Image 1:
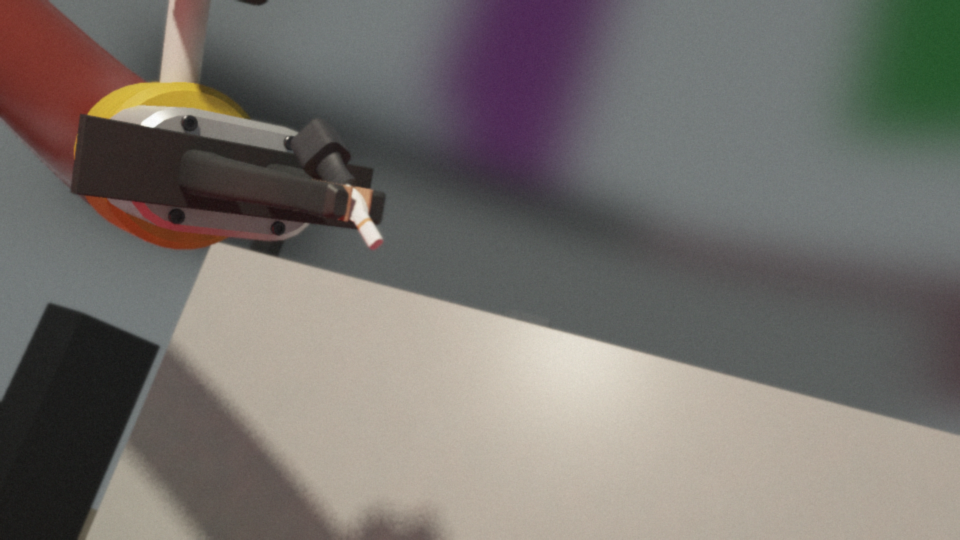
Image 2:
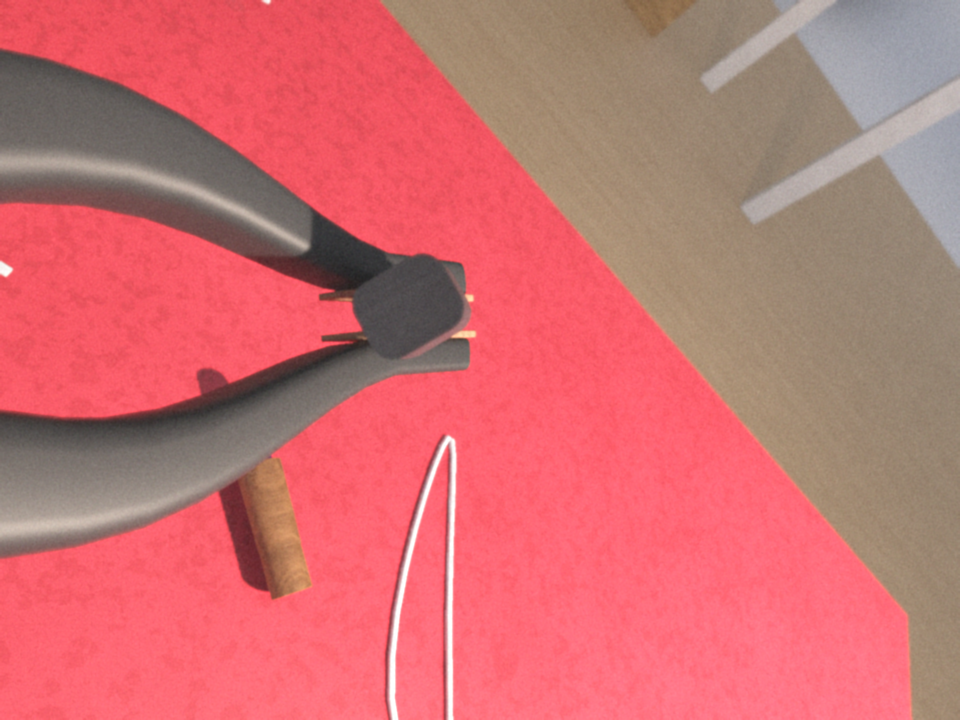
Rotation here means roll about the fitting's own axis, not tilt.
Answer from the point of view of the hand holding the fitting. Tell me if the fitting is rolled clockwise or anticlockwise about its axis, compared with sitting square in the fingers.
Anticlockwise
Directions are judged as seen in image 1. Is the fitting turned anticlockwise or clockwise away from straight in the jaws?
Clockwise
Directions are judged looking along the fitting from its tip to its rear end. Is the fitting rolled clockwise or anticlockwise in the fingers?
Clockwise
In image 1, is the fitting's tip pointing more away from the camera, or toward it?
Toward
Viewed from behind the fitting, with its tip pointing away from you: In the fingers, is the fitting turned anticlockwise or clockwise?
Anticlockwise
